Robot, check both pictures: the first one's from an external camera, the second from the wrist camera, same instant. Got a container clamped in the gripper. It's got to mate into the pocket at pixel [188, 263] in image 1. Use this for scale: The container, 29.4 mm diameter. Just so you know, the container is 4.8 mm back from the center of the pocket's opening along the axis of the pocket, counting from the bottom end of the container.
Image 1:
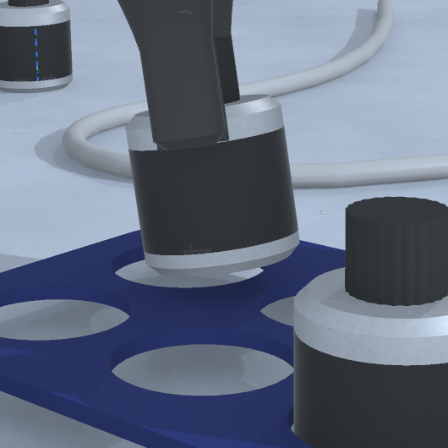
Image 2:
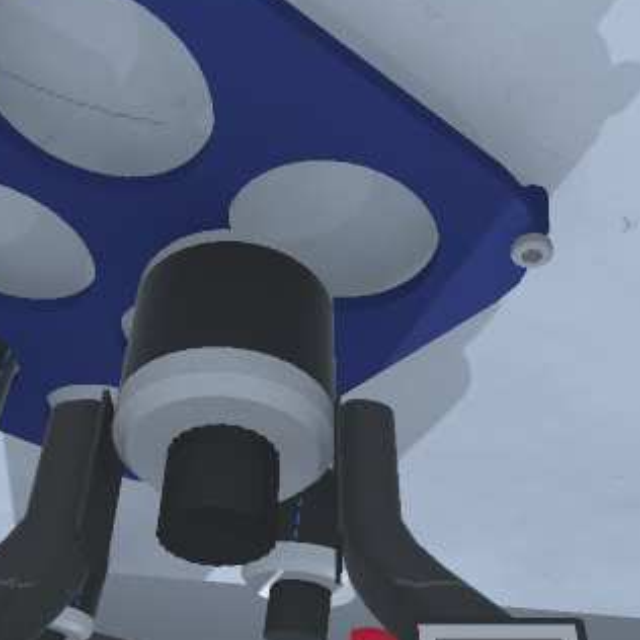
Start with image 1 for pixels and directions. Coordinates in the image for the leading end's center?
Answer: x=223, y=261
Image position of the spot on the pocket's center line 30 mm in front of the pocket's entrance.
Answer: x=185, y=117
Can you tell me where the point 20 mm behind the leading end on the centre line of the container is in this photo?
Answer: x=208, y=158
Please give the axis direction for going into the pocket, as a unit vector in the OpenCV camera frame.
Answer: [0.05, 0.96, 0.26]
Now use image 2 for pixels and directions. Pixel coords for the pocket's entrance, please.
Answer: x=331, y=244
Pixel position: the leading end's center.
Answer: x=237, y=297
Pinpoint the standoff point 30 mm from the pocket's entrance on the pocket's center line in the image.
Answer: x=306, y=420
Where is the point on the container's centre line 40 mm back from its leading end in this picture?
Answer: x=218, y=522
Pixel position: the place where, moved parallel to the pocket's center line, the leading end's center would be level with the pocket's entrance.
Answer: x=242, y=273
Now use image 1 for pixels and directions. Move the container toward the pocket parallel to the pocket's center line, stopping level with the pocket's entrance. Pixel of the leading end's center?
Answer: x=223, y=285
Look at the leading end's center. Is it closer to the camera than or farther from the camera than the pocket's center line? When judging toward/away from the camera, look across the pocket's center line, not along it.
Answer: Closer
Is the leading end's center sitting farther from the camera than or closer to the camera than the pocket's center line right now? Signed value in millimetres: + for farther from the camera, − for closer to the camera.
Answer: -14.6
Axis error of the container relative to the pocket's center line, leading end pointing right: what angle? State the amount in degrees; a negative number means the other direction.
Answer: 7
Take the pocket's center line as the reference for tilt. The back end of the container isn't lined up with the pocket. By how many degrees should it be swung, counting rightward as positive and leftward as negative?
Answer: +7°
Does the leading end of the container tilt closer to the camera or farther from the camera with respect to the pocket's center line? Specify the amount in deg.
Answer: Closer, 7°
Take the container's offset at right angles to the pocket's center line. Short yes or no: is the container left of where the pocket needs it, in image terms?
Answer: No
